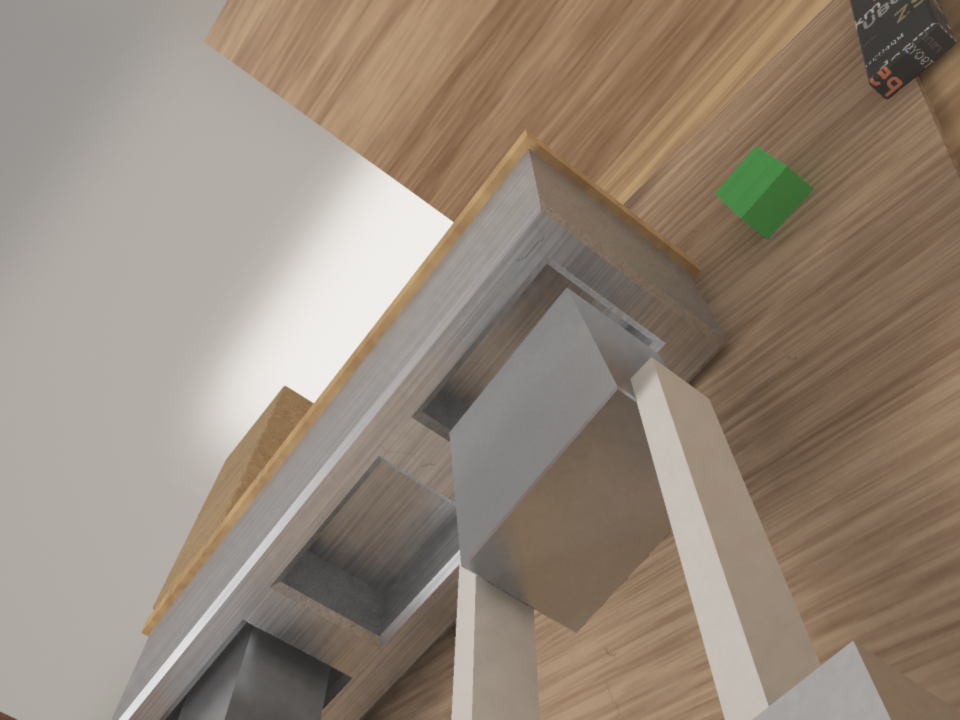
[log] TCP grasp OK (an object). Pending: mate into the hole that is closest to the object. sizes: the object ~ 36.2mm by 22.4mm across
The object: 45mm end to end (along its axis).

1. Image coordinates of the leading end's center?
(552, 392)
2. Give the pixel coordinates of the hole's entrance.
(536, 380)
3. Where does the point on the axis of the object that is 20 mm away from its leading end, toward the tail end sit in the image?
(568, 440)
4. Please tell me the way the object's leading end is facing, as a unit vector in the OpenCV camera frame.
[-0.08, -0.39, 0.92]
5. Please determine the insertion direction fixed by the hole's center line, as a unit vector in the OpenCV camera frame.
[-0.01, -0.45, 0.89]
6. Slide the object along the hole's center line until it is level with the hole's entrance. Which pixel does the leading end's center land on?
(547, 363)
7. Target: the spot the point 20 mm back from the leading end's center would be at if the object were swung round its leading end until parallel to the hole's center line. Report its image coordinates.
(560, 447)
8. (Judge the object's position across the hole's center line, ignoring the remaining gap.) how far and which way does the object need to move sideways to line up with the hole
3 mm left
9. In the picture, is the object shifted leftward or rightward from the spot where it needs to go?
It's shifted rightward.
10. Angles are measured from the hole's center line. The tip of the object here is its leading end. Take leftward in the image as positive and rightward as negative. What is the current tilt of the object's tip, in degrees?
4°
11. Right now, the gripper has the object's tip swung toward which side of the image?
Left
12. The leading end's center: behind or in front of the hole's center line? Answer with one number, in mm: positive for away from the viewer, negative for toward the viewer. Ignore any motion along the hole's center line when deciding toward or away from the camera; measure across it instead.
-4
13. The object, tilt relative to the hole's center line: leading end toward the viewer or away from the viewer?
Away
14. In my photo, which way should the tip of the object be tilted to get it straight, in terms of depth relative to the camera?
Toward the camera
